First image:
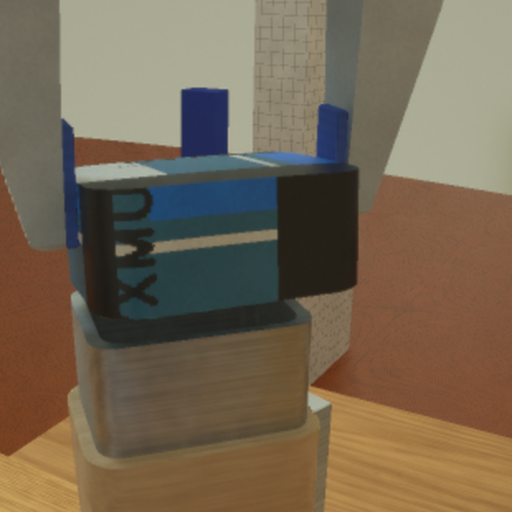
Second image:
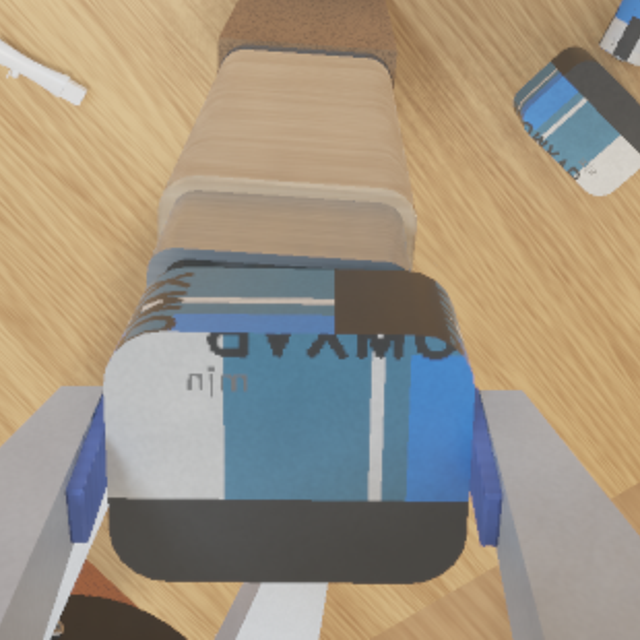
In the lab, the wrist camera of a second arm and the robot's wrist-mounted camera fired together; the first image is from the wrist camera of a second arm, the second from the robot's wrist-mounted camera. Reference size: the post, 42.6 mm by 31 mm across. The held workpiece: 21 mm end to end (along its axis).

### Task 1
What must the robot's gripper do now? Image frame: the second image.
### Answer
Tilt the held workpiece's rear end 6° to the far side, pivoting on its leading end. Turn it 3° clockwise, as seen from its rear end. Shift the held workpiece 4 mm left and 3 mm to the near side. Then guide it straight on.

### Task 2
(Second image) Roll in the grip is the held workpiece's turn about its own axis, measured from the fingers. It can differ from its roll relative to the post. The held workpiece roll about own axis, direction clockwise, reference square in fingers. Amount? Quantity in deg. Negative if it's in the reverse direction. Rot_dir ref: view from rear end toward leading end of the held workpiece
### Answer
0
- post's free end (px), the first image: [186, 305]
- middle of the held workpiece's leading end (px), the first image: [209, 279]
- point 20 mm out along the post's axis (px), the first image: [185, 205]
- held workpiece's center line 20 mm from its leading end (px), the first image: [205, 174]
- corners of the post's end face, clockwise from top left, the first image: [67, 290], [262, 268], [320, 322], [90, 352]
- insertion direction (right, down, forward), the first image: [-0.02, 0.90, 0.43]
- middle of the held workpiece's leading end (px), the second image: [296, 379]
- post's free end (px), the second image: [276, 339]
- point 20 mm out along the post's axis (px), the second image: [267, 419]
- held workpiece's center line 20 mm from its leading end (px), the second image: [289, 455]
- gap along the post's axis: 6 mm
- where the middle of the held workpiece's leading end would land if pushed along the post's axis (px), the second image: [297, 357]
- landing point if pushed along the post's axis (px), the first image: [209, 309]
